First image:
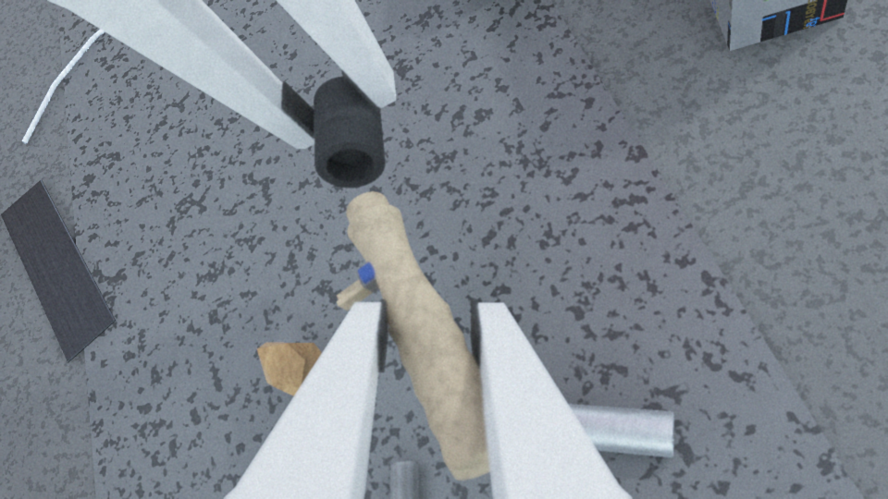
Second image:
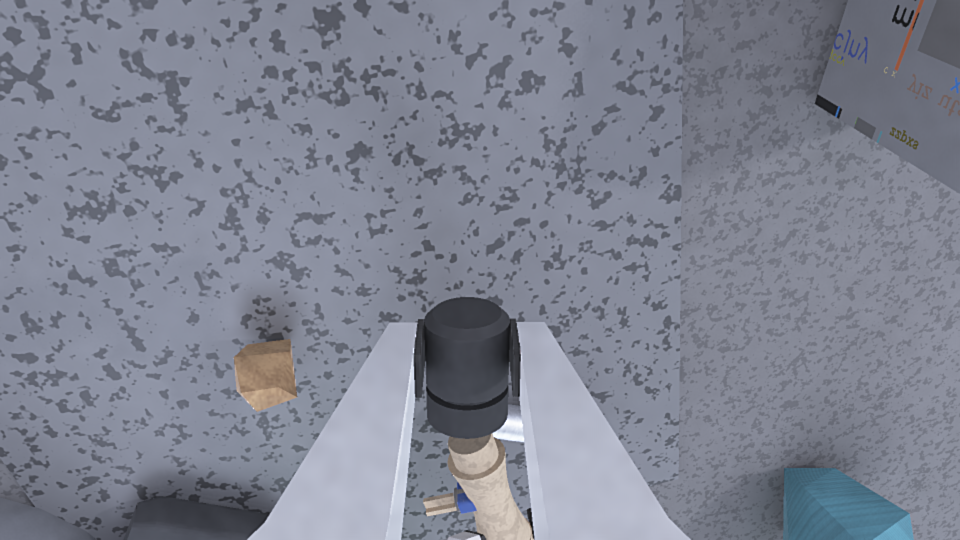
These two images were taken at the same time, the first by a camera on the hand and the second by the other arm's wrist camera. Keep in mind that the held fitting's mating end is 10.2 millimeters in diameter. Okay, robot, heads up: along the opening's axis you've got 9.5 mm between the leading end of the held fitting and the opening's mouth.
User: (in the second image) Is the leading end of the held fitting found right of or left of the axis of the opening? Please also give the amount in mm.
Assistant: right, 0.4 mm
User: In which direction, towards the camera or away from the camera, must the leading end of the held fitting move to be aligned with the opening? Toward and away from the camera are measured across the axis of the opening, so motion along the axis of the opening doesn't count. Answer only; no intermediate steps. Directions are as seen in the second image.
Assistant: towards
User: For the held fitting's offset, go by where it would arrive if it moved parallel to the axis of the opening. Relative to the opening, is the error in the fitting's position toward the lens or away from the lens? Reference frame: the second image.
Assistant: Away from the lens
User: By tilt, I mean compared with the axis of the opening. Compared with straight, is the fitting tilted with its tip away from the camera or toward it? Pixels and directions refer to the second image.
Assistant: It's tilted with its tip toward the camera.
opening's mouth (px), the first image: (350, 165)
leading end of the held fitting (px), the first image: (366, 206)
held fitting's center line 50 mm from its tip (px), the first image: (450, 386)
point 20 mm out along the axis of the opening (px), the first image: (353, 232)
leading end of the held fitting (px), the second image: (469, 437)
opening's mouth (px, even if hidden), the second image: (467, 415)
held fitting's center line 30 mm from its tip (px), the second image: (500, 526)
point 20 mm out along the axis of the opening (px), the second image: (467, 491)
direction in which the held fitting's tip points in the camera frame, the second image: [-0.24, -0.82, -0.52]
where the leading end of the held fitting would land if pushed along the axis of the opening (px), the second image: (469, 401)
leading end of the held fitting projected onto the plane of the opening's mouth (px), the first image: (364, 176)
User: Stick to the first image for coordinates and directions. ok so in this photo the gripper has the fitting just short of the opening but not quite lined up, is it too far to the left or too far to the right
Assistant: too far to the right
